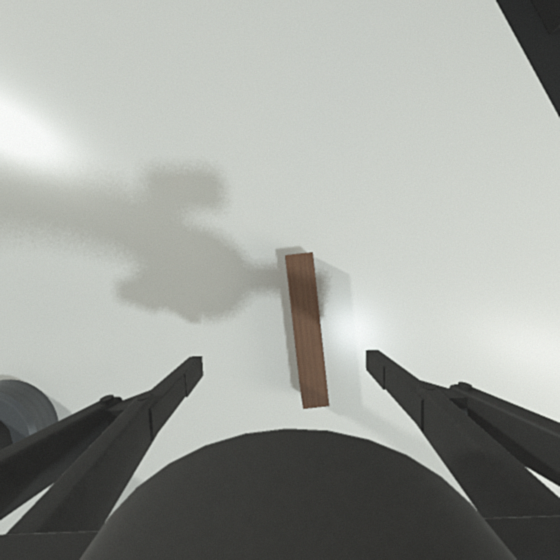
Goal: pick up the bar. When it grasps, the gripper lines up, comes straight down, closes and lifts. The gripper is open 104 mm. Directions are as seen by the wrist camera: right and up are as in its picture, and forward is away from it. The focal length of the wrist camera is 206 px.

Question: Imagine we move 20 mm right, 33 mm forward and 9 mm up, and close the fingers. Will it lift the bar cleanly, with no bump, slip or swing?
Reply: No.

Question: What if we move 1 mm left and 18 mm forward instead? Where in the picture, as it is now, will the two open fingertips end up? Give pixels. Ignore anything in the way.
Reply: [210, 355] and [353, 350]

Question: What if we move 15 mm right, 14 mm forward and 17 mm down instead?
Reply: [231, 381] and [378, 376]
